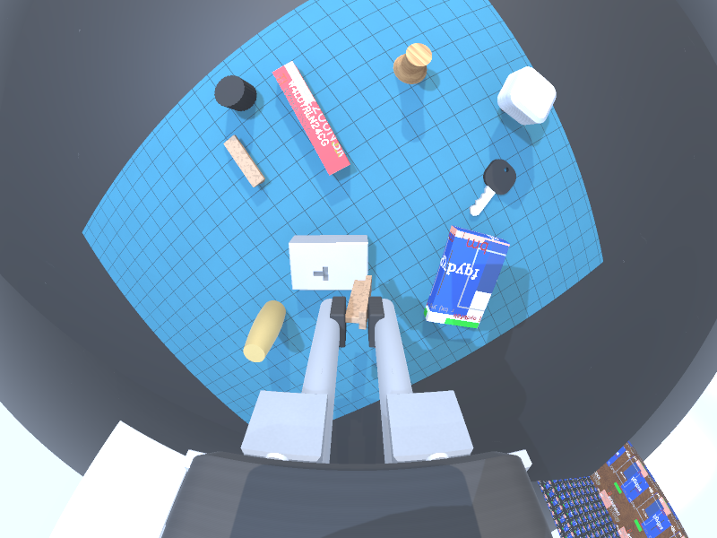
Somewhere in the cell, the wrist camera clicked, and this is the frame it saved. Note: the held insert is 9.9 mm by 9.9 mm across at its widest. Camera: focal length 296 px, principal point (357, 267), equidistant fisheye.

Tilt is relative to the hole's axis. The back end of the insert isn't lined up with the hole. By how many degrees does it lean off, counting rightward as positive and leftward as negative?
-6°
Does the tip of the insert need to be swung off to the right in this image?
No.
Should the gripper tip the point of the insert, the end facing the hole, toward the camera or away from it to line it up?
Away from it
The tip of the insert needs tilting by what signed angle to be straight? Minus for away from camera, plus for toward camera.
-3°
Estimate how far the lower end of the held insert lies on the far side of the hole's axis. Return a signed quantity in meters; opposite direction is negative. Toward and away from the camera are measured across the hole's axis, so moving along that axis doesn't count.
-0.011
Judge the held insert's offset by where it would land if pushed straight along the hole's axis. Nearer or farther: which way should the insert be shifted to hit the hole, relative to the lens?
Farther
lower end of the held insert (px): (363, 282)
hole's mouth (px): (320, 273)
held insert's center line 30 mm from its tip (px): (357, 310)
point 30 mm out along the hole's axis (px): (315, 293)
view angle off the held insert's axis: 27°
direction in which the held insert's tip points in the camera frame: [0.11, -0.40, 0.91]
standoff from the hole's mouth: 0.030 m
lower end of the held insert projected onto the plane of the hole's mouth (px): (362, 264)
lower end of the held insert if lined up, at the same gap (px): (315, 293)
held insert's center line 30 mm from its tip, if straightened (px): (364, 307)
